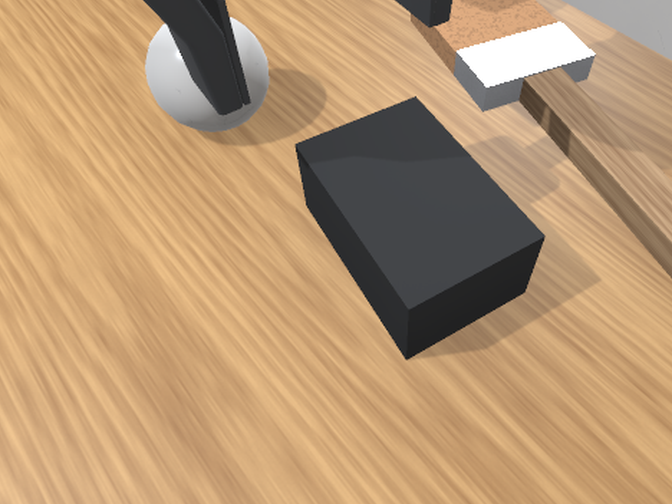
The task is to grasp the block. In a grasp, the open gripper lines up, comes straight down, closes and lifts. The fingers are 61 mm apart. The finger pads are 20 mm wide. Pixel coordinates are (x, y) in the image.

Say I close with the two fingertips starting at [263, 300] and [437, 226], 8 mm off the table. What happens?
A finger hits the block on the way in.
